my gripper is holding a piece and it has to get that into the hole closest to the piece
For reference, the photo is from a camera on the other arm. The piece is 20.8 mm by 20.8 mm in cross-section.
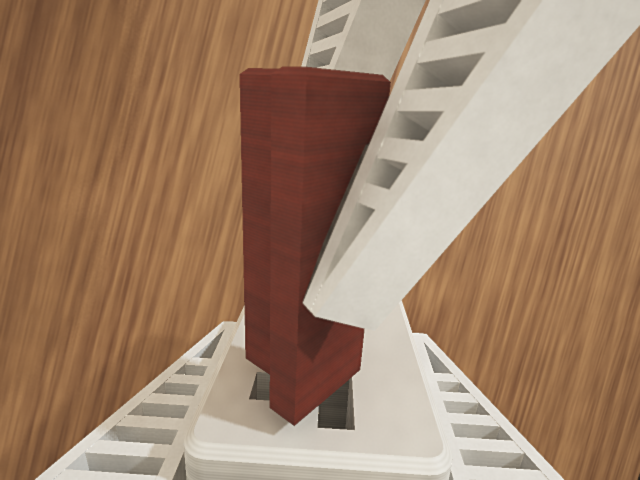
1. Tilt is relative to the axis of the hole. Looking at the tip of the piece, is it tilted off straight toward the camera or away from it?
Away
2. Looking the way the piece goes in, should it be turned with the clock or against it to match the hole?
Against it
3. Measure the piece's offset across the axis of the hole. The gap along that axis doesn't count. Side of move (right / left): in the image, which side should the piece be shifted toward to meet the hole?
Right
